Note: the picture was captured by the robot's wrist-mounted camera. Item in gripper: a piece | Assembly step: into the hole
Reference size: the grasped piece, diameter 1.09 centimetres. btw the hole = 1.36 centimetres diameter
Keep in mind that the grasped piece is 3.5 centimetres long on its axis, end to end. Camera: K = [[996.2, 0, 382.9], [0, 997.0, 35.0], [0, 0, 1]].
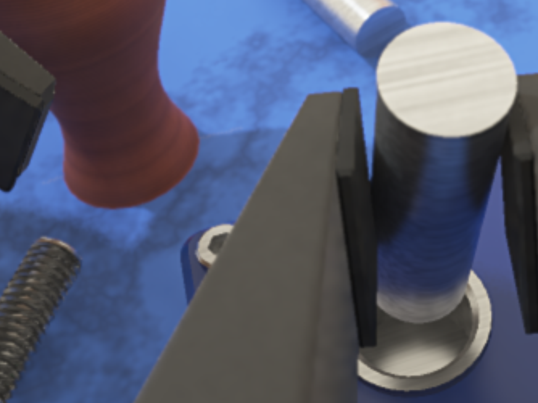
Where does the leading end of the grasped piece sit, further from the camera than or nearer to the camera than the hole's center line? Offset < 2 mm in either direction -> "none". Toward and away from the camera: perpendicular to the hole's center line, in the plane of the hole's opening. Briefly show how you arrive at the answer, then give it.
Leading end at [416, 273], hole at [410, 315]
Gap along the axis ≈ 7.0 mm
Pushed straight in, it lands at [421, 309]
Its miss has a component of 3.7 px further from the camera
Scale that way ≈ 8.01 px/mm
Offset = 3.7 / 8.01 = 0.5 mm
So: none
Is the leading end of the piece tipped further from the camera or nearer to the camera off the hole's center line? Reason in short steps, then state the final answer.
Leading end at [416, 273]
30 mm back along its center line: [441, 115]
If it were straight, that would be at [391, 72]
The difference has a component of 43.7 px nearer to the camera
At about 8.63 px/mm, that's 43.7 / 8.63 = 5.1 mm
Its tail end leans asin(5.1 / 30) = 10° that way, so its leading end points further from the camera
So: Further
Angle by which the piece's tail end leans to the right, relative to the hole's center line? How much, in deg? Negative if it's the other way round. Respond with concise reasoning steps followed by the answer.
Leading end at [416, 273]
30 mm back along its center line: [441, 115]
If it were straight, that would be at [391, 72]
The difference has a component of 42.5 px to the right
At about 11.96 px/mm, that's 42.5 / 11.96 = 3.6 mm
Its tail end leans asin(3.6 / 30) = 7° that way, so its leading end points to the left
So: 7
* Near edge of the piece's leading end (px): [422, 322]
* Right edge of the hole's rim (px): [471, 306]
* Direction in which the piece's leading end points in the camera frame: [-0.04, 0.62, 0.78]
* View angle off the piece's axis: 25 degrees
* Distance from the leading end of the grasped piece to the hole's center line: 1.3 mm
